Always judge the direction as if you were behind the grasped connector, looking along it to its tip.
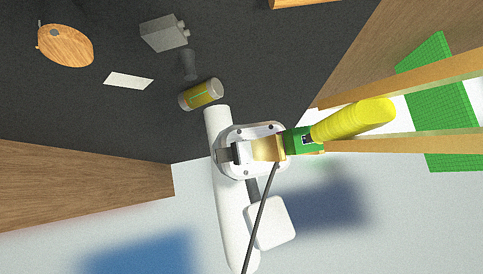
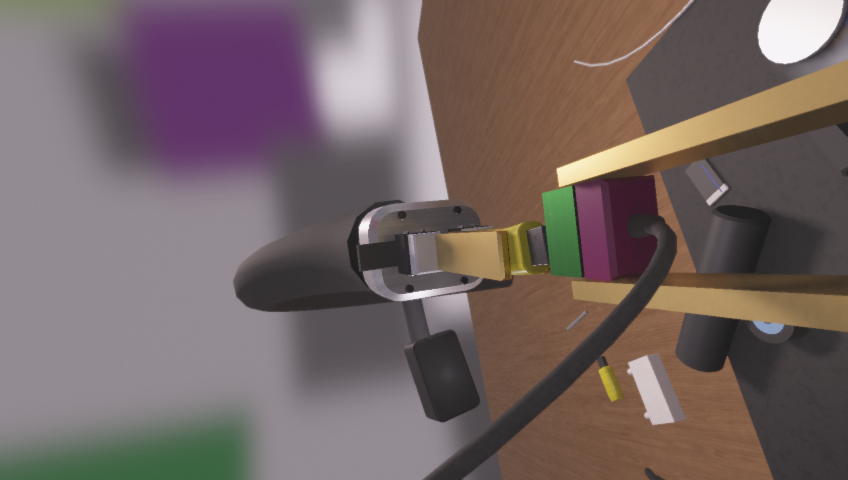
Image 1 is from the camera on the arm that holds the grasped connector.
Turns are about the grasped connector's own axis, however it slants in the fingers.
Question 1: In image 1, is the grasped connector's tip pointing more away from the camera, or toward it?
away

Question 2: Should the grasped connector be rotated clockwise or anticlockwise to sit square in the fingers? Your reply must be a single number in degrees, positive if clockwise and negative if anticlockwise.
-0.4
